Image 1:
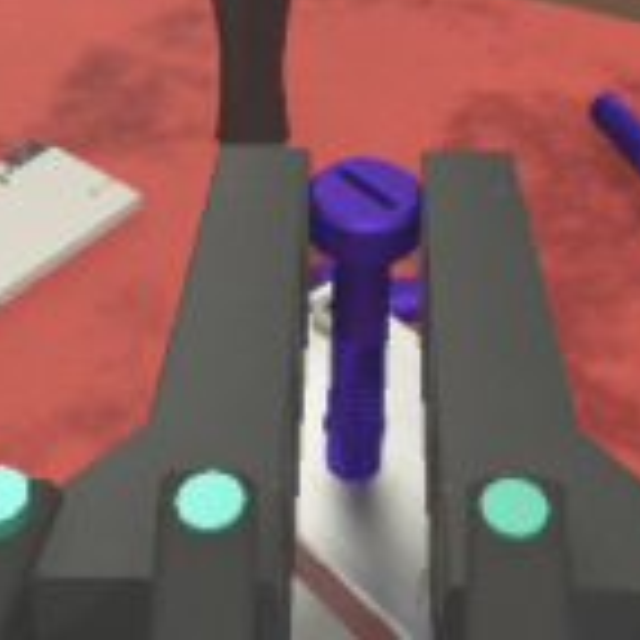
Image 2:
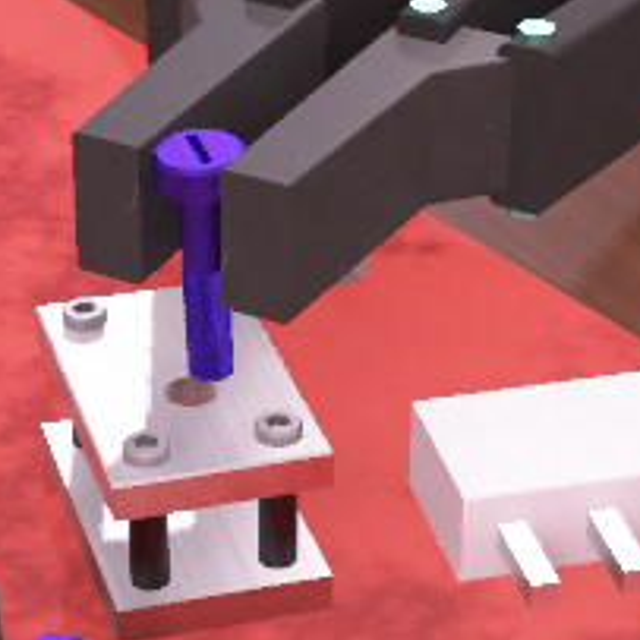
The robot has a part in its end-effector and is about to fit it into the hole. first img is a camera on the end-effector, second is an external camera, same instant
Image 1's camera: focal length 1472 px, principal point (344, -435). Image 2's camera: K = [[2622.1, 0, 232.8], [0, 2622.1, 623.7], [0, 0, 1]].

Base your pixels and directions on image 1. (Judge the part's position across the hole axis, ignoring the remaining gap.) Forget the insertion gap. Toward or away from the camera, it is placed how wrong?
Too much toward the camera
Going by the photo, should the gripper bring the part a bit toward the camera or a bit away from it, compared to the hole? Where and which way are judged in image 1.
A bit away from the camera, 5.2 mm.
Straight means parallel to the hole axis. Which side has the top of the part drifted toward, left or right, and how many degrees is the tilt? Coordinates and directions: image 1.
Right, 2°
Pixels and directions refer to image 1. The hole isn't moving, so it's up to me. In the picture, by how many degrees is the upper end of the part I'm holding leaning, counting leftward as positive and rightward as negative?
-2°
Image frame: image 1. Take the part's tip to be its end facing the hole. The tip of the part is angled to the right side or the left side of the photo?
It is angled to the left side.
